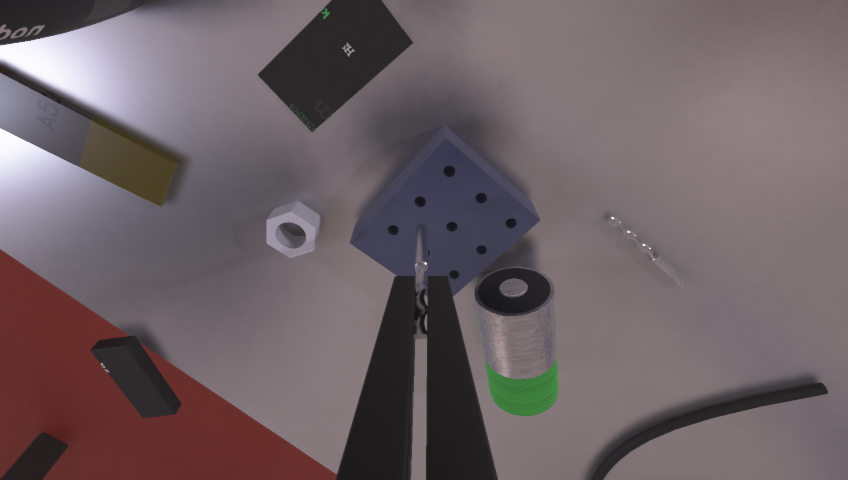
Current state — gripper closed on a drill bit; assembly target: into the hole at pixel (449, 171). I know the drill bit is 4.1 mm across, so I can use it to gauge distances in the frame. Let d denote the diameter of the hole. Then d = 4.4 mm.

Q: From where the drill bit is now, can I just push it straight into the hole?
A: Not yet. Shift the drill bit 10 mm right and 16 mm toward the camera. Then guide it straight in.
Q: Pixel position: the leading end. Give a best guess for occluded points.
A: (421, 228)
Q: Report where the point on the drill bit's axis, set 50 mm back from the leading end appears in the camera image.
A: (420, 326)
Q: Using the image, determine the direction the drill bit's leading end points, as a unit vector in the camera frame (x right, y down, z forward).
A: [-0.01, -0.51, 0.86]
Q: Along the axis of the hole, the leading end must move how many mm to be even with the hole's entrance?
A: 13 mm
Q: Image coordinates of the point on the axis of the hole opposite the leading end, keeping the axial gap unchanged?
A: (450, 185)
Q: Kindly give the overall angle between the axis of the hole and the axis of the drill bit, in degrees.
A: 0.6 degrees
